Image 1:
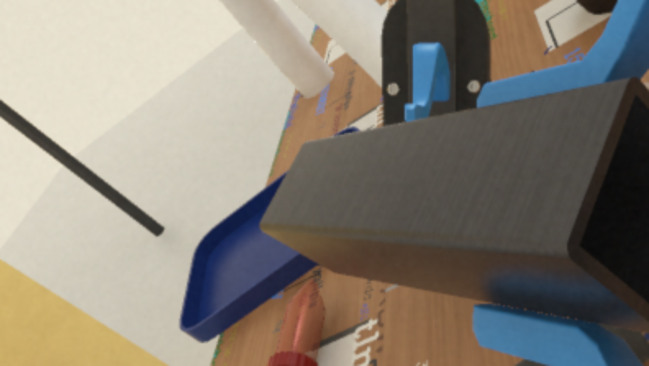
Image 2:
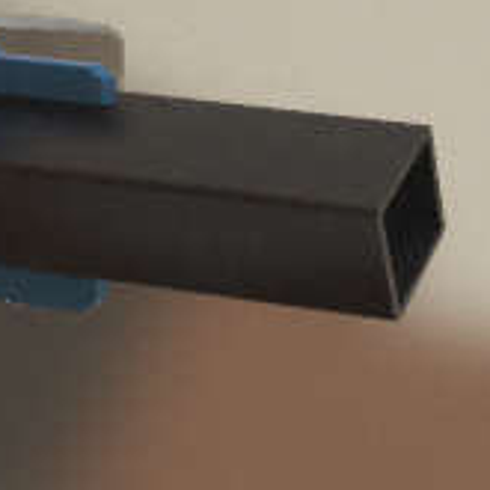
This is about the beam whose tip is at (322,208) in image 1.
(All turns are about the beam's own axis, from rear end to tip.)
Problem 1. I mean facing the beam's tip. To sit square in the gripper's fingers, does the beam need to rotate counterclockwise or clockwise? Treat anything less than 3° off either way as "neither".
Clockwise
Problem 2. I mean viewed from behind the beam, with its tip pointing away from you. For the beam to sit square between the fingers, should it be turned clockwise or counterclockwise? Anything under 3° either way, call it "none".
Counterclockwise
